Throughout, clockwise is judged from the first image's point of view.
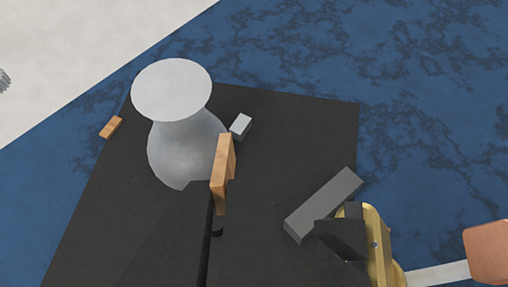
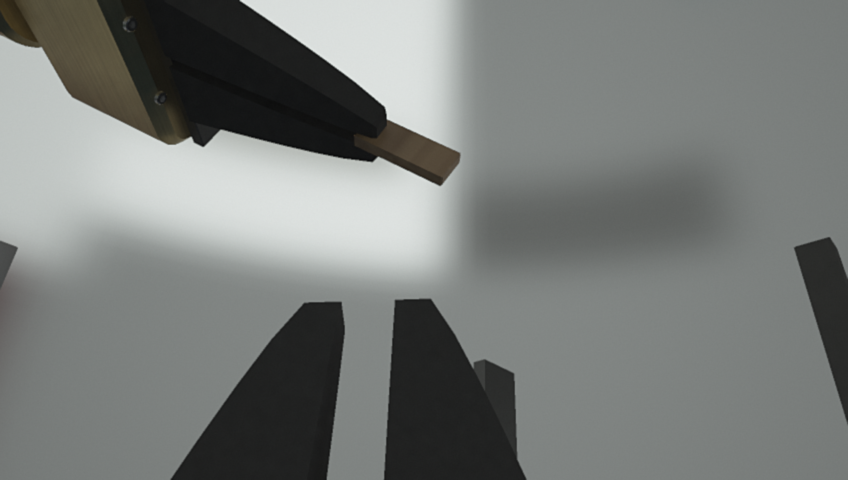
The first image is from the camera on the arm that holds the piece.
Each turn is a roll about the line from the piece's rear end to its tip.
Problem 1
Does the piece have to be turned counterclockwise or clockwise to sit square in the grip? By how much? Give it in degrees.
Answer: 5° clockwise
